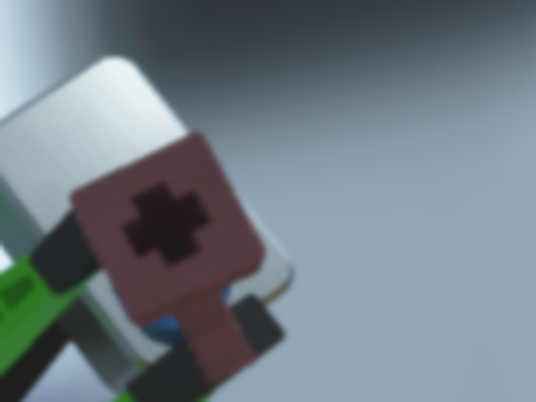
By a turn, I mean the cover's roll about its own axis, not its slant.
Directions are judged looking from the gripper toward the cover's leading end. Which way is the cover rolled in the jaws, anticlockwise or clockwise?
Anticlockwise

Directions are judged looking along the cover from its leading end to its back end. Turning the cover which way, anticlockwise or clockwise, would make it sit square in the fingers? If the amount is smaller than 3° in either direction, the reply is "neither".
Anticlockwise

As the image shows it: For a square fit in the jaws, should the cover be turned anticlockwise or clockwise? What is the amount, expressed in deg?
9.7° anticlockwise

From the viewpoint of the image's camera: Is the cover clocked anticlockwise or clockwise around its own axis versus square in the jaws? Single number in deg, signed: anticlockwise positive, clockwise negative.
-9.7
